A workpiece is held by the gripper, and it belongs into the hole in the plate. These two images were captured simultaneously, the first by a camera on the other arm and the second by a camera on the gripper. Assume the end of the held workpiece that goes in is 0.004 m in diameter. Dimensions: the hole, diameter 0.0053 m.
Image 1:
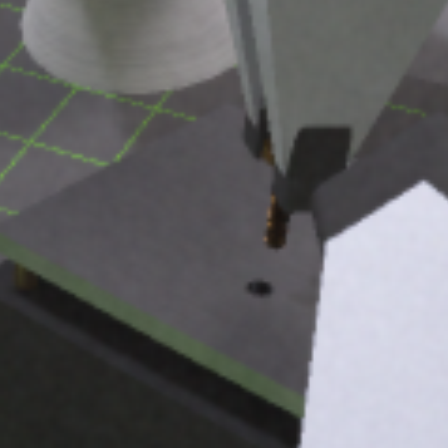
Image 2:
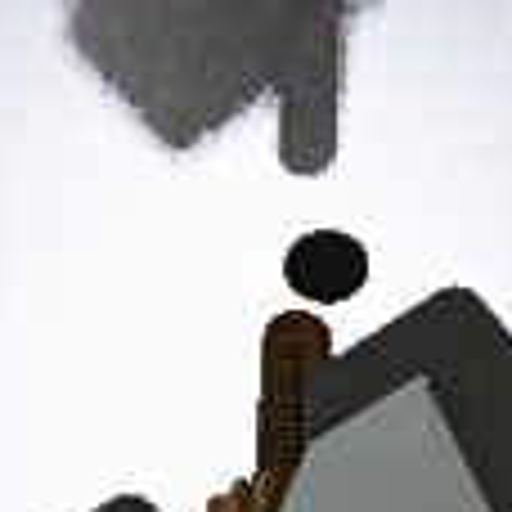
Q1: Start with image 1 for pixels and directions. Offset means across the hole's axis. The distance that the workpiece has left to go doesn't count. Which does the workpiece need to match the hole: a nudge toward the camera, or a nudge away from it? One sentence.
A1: It needs a nudge toward the camera.

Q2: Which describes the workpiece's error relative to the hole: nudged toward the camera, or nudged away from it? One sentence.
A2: It's nudged away from the camera.

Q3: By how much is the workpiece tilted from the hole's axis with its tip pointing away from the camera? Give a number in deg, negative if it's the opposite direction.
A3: 0

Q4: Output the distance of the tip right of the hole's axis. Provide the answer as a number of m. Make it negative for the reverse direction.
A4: 0.0015
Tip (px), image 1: (274, 244)
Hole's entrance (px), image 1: (259, 288)
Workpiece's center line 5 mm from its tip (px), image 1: (278, 221)
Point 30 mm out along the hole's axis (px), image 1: (281, 150)
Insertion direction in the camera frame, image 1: [-0.08, 0.89, 0.45]
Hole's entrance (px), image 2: (326, 266)
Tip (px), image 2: (296, 336)
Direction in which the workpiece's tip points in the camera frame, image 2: [0.00, -0.42, 0.91]
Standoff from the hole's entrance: 0.0094 m
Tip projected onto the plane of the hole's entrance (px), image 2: (298, 251)
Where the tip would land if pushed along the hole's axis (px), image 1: (268, 285)

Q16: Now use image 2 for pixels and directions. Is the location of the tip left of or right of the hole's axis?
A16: Left

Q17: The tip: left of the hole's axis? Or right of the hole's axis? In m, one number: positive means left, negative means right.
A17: 0.0017
